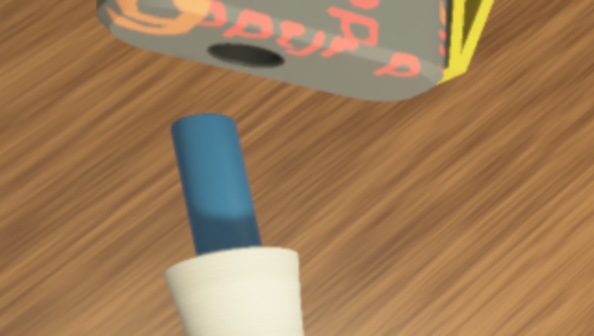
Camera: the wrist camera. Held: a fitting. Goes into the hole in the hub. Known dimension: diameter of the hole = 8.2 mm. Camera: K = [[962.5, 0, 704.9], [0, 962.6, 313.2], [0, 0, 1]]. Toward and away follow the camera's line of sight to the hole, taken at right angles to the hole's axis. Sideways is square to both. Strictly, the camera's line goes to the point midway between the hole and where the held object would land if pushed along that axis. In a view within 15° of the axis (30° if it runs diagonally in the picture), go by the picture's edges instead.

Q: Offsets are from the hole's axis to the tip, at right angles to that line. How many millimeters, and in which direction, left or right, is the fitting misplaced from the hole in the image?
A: 4.4 mm, left
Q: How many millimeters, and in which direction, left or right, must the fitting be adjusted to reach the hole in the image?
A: 4.4 mm, right
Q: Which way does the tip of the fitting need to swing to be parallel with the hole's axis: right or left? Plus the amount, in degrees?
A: 13 deg right
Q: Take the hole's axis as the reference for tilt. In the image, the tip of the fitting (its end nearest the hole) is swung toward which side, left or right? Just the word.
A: left
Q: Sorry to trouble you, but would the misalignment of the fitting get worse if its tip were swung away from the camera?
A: Yes
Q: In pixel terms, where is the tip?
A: [203, 124]
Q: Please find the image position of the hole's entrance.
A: [246, 56]
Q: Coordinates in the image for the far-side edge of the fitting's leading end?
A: [204, 135]
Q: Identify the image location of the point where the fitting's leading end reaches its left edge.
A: [169, 126]
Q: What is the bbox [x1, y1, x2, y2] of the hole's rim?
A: [210, 44, 281, 67]
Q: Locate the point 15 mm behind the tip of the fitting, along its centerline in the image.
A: [227, 241]
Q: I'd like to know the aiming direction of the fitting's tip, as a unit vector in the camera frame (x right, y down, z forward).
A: [-0.25, -0.96, 0.10]
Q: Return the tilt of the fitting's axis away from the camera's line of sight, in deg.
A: 69
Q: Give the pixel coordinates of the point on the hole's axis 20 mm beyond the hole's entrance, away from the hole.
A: [238, 211]
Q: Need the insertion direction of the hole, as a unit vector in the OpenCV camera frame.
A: [0.01, -1.00, 0.09]
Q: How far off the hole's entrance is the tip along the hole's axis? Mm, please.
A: 9.7 mm
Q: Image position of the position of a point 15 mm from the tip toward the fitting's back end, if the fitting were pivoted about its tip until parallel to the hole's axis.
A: [196, 245]
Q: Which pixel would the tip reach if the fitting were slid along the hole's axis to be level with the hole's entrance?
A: [207, 47]
